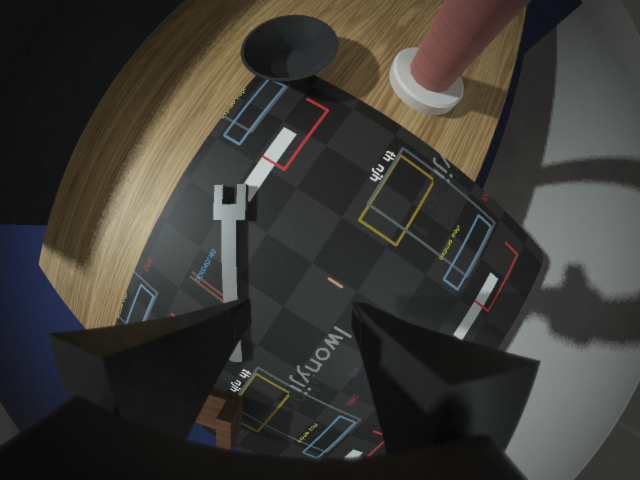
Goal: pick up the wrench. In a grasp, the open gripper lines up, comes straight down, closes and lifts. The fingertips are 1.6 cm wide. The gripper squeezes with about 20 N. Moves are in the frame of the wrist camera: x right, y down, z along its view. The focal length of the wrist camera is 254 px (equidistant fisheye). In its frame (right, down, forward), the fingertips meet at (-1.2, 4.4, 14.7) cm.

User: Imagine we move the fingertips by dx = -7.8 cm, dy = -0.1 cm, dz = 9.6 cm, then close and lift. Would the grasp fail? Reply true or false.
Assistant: false
